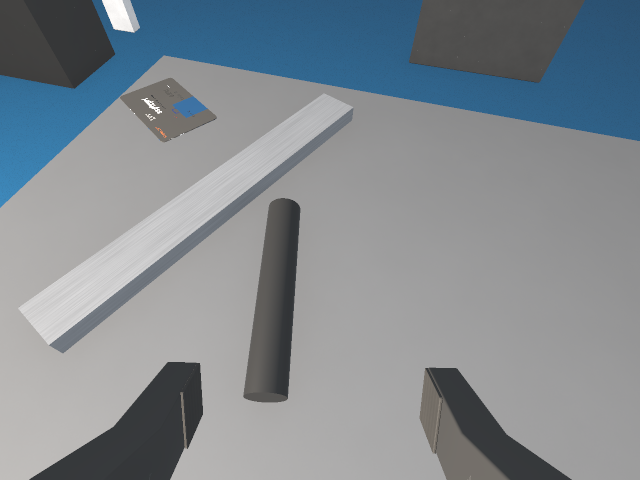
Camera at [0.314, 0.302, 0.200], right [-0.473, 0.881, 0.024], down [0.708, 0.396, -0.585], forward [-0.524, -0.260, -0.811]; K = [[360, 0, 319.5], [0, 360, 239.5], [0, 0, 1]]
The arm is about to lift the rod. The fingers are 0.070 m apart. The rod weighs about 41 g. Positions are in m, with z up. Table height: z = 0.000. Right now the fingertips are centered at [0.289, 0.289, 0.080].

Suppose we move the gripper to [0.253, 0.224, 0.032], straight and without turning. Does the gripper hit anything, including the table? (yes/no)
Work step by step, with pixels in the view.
Path of the gripper's tip: [312, 390] to [236, 286]
Height above the table: 0.080 m to 0.032 m
Nothing is in the way.
Answer: no
